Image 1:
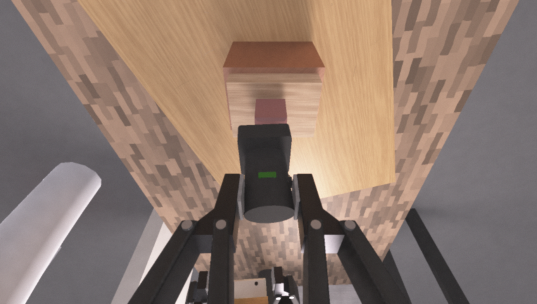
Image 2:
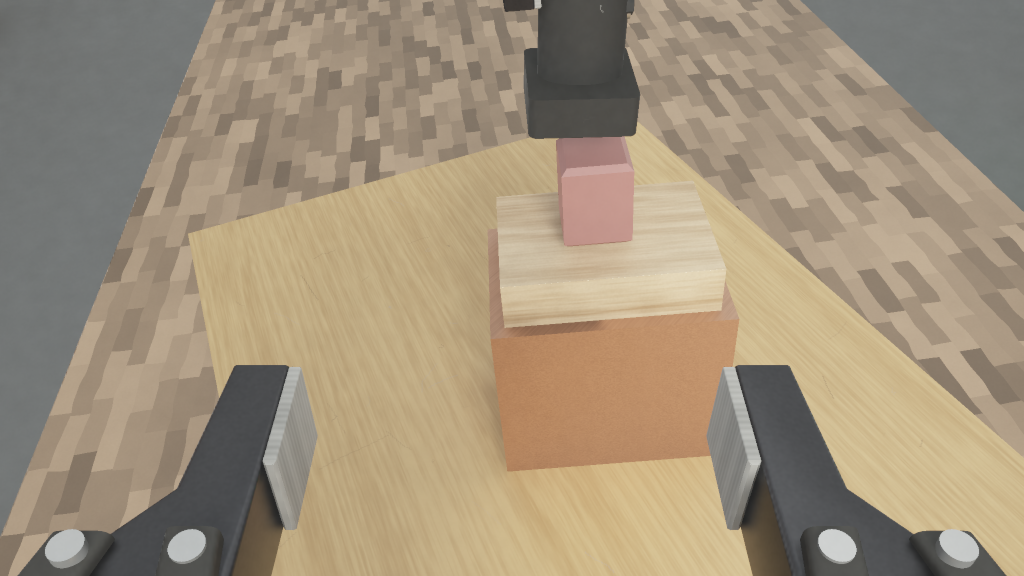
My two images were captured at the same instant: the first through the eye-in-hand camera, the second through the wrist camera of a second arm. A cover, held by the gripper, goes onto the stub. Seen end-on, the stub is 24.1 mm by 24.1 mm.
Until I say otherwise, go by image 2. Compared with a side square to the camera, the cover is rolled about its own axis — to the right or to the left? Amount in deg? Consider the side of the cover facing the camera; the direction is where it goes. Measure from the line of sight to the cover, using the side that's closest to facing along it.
right, 7.3°

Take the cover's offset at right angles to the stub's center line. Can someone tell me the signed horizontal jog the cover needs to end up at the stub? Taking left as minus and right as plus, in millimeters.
+5.1 mm

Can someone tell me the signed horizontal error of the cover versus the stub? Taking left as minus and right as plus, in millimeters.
-5.1 mm

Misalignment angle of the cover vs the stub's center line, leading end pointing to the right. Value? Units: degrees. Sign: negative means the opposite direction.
-4.1

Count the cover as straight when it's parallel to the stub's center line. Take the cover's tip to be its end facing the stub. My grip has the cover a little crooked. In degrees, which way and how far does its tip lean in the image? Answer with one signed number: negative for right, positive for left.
4.1°

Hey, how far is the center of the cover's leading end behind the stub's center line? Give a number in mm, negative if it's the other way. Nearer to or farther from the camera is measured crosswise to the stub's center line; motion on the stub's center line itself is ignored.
0.7
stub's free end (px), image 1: (270, 132)
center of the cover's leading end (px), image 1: (263, 143)
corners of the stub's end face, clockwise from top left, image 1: (257, 121), (284, 121), (283, 142), (257, 142)
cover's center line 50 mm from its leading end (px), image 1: (268, 202)
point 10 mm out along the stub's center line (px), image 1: (270, 140)
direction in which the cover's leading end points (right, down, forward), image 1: [-0.07, -0.68, 0.73]
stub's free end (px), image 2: (593, 150)
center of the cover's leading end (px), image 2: (577, 110)
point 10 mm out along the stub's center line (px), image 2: (593, 124)
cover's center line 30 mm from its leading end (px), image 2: (582, 23)
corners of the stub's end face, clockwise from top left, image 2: (561, 137), (619, 132), (627, 163), (566, 168)
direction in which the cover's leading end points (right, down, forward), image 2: [0.00, 0.73, 0.68]
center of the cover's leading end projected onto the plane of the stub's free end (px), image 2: (578, 149)
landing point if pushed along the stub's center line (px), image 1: (264, 131)
